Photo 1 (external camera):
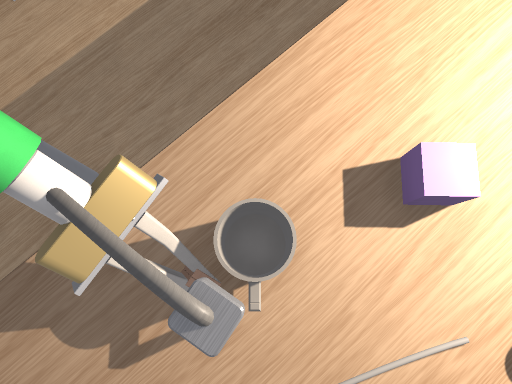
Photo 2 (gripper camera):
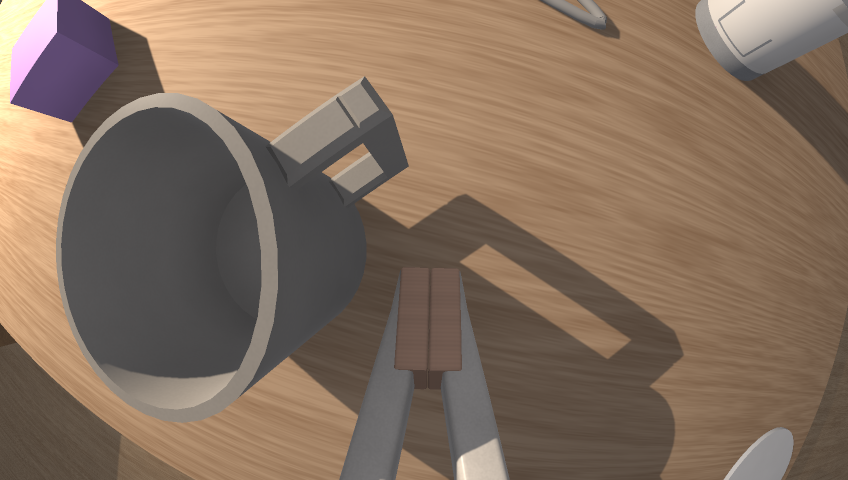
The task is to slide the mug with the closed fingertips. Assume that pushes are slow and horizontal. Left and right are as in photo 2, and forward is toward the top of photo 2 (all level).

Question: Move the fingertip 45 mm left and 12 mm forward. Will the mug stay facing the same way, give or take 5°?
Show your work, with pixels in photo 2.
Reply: The push goes from (430, 284) to (313, 250).
In photo 2, it goes mostly left.
The center of mass is at (253, 242). Projected to the push's height, it's at (274, 242).
The push's line passes through the center of mass.
Pushing left, through the center of mass, slides it with almost no turn.
Answer: Yes.

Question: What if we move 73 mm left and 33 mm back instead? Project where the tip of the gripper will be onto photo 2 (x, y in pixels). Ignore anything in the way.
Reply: (256, 357)

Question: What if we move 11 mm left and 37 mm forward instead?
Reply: (401, 186)

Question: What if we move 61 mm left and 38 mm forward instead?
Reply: (275, 187)

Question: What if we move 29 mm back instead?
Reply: (429, 359)
